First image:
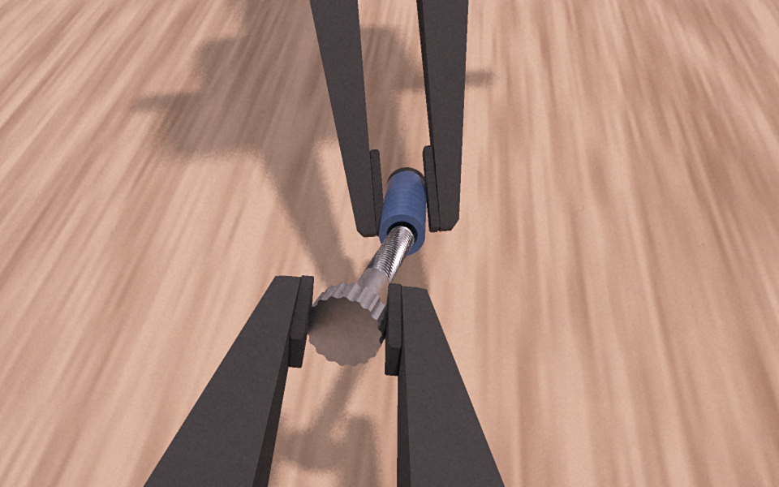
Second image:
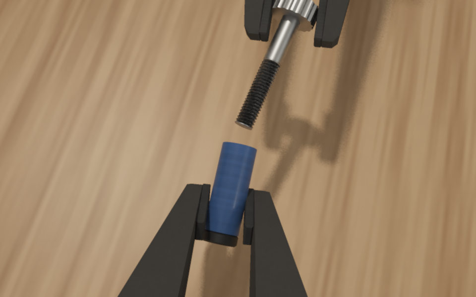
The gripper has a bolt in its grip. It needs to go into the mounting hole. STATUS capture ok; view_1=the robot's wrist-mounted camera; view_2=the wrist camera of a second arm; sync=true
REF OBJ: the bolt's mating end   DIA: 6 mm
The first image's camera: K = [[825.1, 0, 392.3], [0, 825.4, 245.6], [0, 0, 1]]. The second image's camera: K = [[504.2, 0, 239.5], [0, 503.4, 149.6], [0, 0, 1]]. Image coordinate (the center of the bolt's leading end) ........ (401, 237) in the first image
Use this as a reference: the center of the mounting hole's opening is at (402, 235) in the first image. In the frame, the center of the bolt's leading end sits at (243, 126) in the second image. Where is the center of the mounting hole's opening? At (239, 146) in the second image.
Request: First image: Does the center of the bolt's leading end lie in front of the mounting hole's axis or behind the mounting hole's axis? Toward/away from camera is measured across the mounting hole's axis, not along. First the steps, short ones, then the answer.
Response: The first image: leading end at (401, 237), mounting hole at (402, 235)
The second image: leading end at (243, 126), mounting hole at (239, 146)
Let g be the gap along the axis, d the offset away from the first image's camera, and s the offset to the right in the first image
s ≈ 0.0 mm
In the first image it looks 0.5 mm out along the axis: 0.44 g + 0.9 d = 0.5
In the second image it looks 6.1 mm out along the axis: 0.99 g - 0.15 d - 0.02 s = 6.1
Solving: g = 5.8 mm, d = -2.3 mm
=> in front
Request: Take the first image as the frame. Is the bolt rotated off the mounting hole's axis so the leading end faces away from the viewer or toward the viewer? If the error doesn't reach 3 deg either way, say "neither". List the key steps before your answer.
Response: Leading end at (401, 237)
30 mm back along its center line: (362, 300)
If it were straight, that would be at (394, 307)
The difference has a component of 1.8 px toward the viewer
At about 4.51 px/mm, that's 1.8 / 4.51 = 0.4 mm
Its tail end leans asin(0.4 / 30) = 1° that way, so its leading end points away from the viewer
=> neither
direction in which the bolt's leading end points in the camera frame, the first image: [0.26, -0.41, 0.87]
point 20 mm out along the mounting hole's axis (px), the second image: (253, 84)
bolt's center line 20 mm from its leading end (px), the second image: (269, 67)
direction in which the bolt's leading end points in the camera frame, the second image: [-0.41, 0.91, -0.10]
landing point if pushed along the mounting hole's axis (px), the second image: (239, 145)
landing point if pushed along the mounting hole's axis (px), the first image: (402, 226)
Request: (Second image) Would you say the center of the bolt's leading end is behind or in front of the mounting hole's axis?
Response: in front
